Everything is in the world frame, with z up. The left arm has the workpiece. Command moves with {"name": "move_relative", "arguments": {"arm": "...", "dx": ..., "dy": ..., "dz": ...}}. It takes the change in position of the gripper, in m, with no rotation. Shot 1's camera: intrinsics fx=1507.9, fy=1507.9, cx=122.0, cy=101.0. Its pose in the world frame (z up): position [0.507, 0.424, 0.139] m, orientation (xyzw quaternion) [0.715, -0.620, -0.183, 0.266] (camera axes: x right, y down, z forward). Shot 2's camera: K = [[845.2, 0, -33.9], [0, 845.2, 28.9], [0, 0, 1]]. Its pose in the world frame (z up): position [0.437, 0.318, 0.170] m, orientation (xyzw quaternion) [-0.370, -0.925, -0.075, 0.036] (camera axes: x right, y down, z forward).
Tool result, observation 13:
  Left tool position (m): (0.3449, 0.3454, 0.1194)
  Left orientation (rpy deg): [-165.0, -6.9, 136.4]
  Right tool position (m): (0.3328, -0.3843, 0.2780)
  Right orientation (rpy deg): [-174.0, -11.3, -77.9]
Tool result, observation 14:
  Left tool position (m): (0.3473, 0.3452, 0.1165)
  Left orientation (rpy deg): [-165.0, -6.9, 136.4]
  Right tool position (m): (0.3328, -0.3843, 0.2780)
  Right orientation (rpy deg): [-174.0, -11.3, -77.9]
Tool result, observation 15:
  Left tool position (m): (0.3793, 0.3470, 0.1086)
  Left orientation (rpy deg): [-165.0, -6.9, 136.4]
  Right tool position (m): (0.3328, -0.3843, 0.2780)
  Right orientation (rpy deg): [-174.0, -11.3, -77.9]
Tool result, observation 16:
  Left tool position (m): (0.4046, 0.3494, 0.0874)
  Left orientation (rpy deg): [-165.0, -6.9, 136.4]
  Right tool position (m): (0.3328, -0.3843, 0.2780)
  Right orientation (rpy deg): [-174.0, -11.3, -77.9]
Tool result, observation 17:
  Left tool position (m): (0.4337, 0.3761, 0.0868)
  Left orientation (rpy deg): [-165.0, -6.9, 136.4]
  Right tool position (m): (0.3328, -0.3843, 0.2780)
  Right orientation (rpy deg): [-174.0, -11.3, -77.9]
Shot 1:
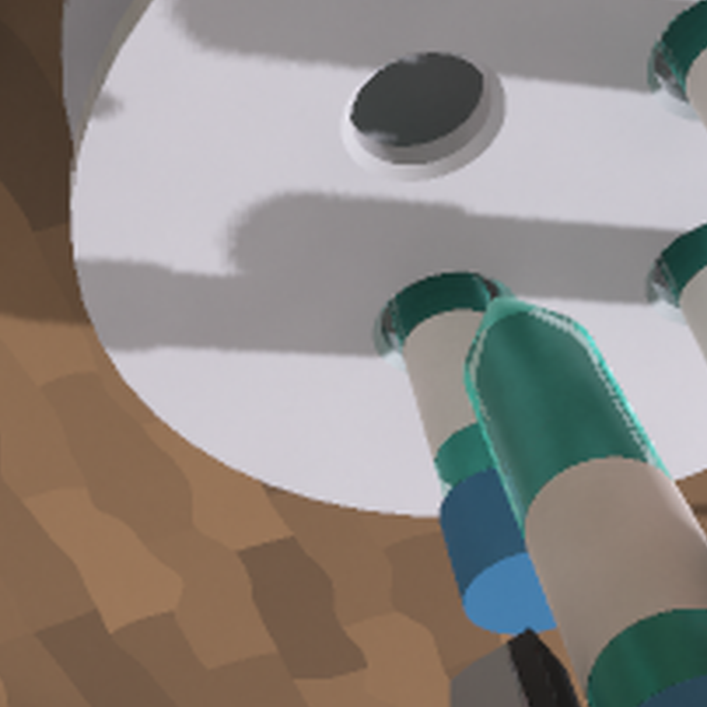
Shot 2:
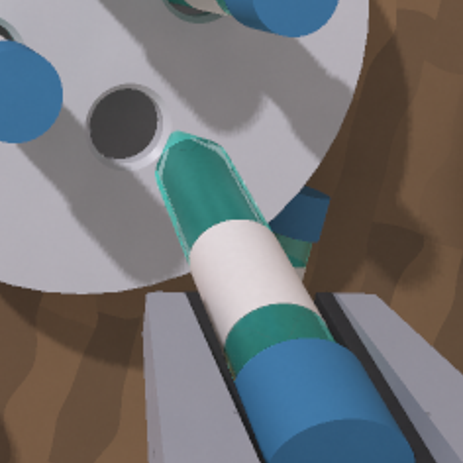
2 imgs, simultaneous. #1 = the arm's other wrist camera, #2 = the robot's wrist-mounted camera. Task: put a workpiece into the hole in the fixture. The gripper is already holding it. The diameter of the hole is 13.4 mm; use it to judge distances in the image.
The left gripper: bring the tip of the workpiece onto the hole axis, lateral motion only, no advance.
{"name": "move_relative", "arguments": {"arm": "left", "dx": 0.0026, "dy": 0.0024, "dz": 0.0000}}
